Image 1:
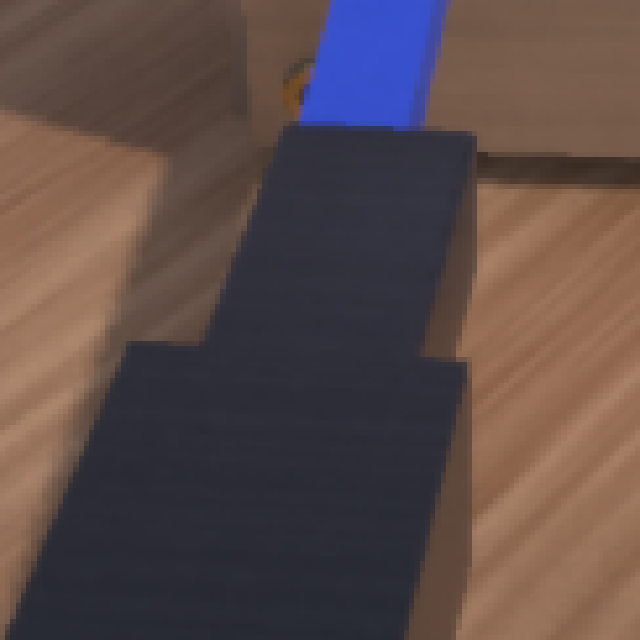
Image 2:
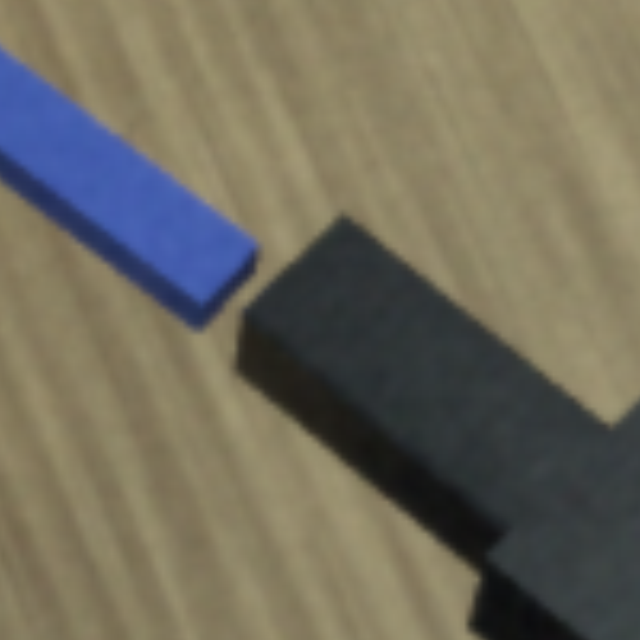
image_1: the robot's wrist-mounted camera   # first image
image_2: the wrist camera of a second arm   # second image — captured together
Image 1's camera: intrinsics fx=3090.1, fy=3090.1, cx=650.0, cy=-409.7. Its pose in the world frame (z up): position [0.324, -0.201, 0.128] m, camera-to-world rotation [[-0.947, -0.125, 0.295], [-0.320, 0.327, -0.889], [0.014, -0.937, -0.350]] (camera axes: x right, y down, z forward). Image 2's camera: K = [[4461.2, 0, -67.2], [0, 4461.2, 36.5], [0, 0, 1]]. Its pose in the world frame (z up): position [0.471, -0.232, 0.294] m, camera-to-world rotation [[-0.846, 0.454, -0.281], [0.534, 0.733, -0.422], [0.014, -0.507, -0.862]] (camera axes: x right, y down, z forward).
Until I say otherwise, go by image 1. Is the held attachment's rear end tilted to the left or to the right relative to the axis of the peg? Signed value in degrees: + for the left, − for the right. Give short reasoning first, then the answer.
Leading end at (381, 195)
30 mm back along its center line: (266, 566)
If it were straight, that would be at (296, 574)
The difference has a component of 30.6 px to the left
At about 23.75 px/mm, that's 30.6 / 23.75 = 1.3 mm
Its rear end leans asin(1.3 / 30) = 2° that way, so its leading end points to the right
Answer: 2

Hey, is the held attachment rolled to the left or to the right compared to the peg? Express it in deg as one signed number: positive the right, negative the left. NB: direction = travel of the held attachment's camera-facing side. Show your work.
Across its leading end, its midline runs from (284, 190) to (478, 200)
Matched to the peg, that would run from (284, 190) to (478, 200)
So it's rolled about 0°
Answer: 0
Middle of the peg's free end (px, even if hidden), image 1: (349, 174)
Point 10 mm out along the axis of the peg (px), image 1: (323, 281)
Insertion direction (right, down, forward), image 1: [0.04, -0.35, 0.94]
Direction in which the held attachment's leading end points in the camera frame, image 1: [0.08, -0.34, 0.94]
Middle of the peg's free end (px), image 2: (229, 289)
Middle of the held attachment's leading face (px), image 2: (286, 290)
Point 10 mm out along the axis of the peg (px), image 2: (352, 383)
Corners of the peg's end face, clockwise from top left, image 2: (260, 244), (255, 274), (198, 334), (202, 305)
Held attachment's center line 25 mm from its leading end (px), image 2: (593, 541)
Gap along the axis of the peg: 3.0 mm
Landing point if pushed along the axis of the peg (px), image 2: (250, 263)
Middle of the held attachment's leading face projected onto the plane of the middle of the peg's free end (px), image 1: (387, 165)

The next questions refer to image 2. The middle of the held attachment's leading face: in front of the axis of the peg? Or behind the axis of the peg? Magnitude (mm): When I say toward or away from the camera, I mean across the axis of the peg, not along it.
Behind, 0.2 mm
